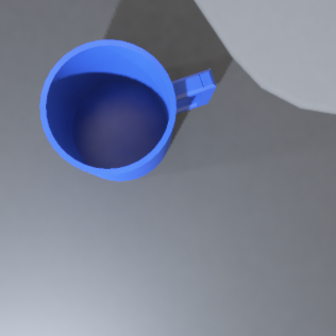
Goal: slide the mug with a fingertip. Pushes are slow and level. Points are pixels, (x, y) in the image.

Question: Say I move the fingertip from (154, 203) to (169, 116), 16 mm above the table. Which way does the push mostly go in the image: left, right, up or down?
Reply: up

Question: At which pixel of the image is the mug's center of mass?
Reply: (124, 118)

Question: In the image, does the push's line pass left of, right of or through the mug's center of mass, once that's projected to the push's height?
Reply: Right of it

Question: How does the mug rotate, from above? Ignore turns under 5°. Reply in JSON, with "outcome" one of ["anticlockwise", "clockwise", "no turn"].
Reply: {"outcome": "anticlockwise"}
